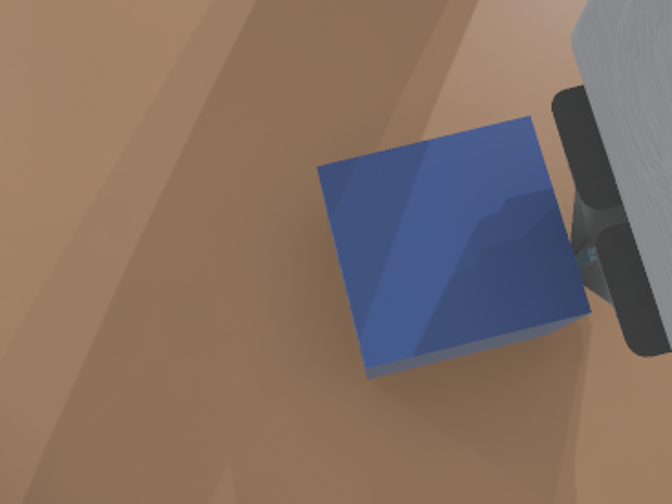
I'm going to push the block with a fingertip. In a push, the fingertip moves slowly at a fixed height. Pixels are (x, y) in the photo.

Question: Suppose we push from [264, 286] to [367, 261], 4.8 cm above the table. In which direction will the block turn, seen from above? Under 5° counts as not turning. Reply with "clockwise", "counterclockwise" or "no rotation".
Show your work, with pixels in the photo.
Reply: In the photo, it goes mostly right.
The center of mass is at [442, 257]. Projected to the push's height, it's at [448, 242].
The push's line passes through the center of mass.
Pushing right, through the center of mass, slides it with almost no turn.
Answer: no rotation
